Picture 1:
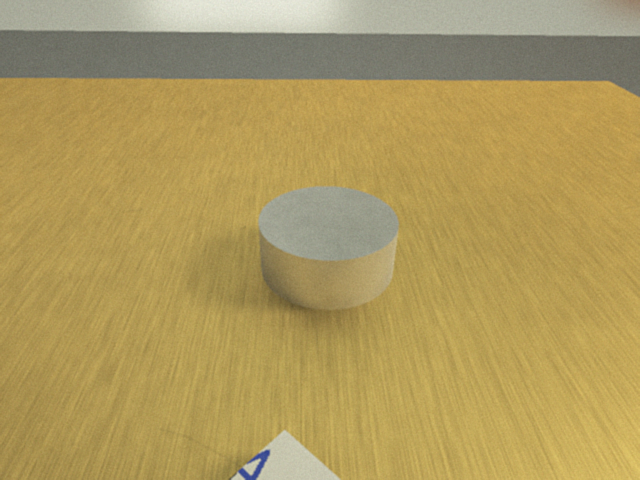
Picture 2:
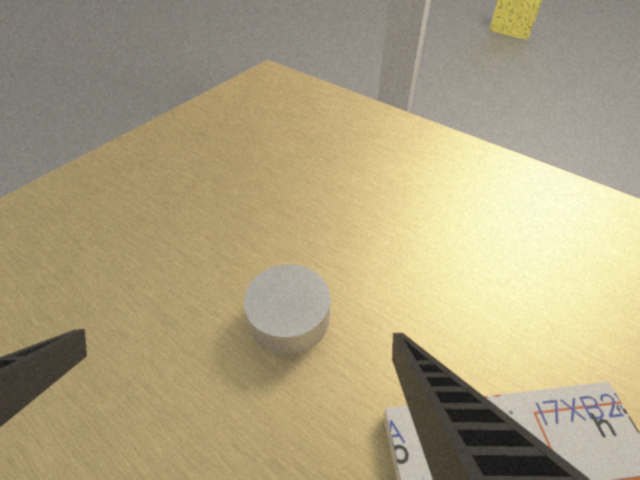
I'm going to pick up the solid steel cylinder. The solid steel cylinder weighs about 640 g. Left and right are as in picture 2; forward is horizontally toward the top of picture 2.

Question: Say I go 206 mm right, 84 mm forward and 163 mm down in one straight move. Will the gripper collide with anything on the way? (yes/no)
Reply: yes
